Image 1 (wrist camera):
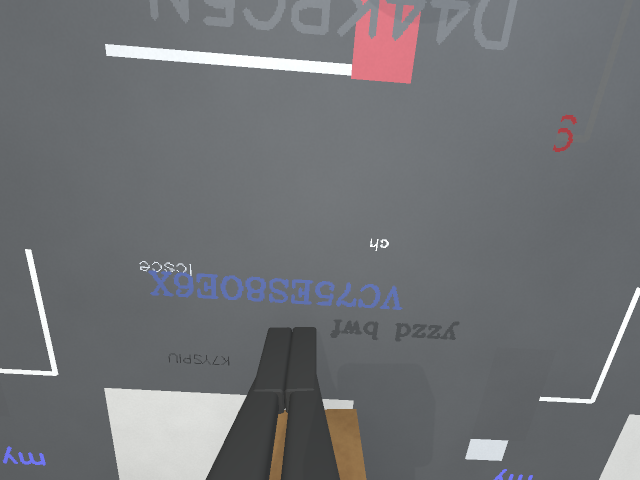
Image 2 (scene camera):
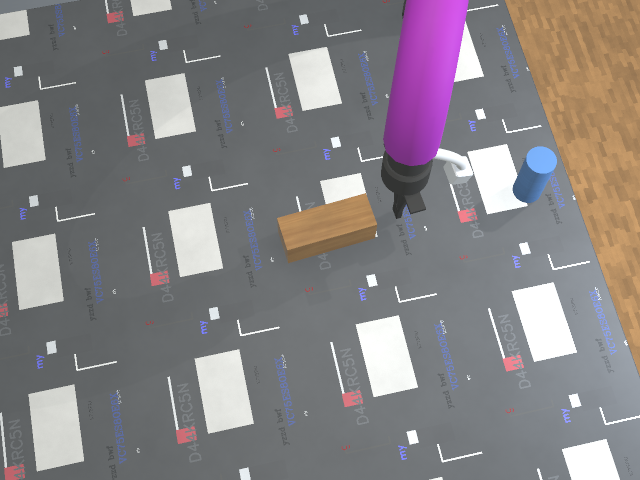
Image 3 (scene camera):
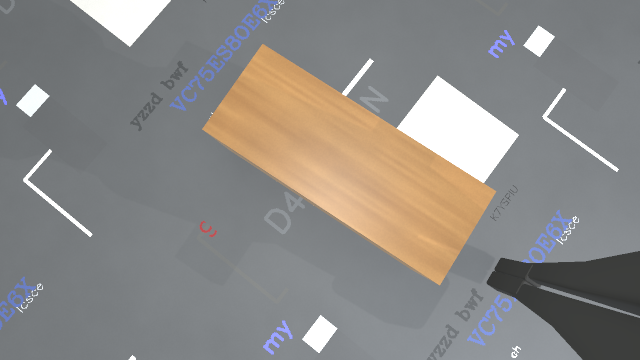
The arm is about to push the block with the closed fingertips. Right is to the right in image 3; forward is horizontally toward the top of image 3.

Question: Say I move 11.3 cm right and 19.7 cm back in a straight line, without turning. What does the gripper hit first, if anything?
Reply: Nothing
